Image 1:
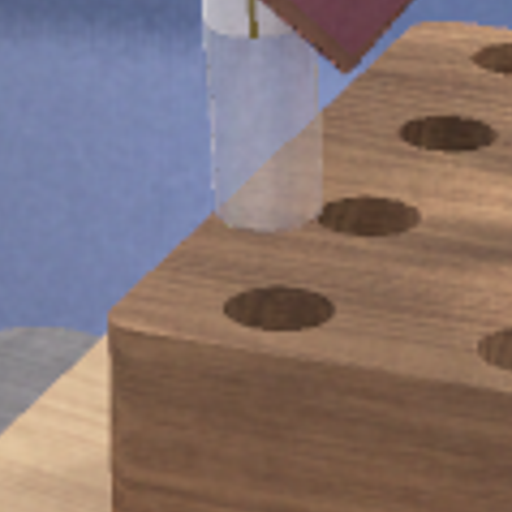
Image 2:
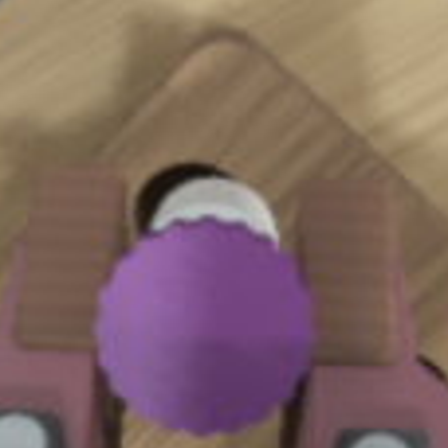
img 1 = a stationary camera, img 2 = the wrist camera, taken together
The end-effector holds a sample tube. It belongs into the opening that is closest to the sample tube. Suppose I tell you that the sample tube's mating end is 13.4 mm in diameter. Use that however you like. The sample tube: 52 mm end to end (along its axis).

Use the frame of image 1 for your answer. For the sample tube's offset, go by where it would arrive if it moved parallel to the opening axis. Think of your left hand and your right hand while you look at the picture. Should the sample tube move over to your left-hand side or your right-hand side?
It should move over to the right-hand side.
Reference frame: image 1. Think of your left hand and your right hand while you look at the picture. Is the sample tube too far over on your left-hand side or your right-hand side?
It's too far over on the left-hand side.
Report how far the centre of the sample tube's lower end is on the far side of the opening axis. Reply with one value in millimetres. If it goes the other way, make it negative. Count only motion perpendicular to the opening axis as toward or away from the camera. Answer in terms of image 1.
2.4
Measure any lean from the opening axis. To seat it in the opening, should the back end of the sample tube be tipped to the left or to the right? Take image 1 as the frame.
right
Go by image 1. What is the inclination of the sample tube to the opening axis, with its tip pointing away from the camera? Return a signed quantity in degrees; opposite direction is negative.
1.1
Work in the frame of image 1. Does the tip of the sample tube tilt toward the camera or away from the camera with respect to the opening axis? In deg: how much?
away, 1.1 degrees
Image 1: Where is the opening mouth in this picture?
[279, 308]
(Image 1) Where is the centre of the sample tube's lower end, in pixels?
[270, 215]
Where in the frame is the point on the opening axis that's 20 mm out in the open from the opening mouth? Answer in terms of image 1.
[280, 158]
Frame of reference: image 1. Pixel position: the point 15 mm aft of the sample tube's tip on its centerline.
[263, 101]
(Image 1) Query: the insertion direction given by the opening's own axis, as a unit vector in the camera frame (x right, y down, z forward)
[-0.04, 0.87, 0.50]
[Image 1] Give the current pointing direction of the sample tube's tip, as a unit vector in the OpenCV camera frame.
[0.02, 0.86, 0.52]
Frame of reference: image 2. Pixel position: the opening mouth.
[191, 221]
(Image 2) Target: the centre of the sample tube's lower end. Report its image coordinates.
[213, 238]
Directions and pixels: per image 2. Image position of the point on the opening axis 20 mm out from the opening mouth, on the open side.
[185, 256]
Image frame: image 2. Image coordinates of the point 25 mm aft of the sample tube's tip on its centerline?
[210, 274]
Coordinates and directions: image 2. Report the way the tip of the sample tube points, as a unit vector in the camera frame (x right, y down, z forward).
[0.01, -0.22, 0.98]
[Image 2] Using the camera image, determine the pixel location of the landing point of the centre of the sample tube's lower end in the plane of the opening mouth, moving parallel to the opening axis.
[215, 219]
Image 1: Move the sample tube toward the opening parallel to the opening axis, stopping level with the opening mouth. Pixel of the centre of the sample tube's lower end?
[269, 301]
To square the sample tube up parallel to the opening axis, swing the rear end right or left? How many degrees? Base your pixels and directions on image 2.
left, 0.2 degrees
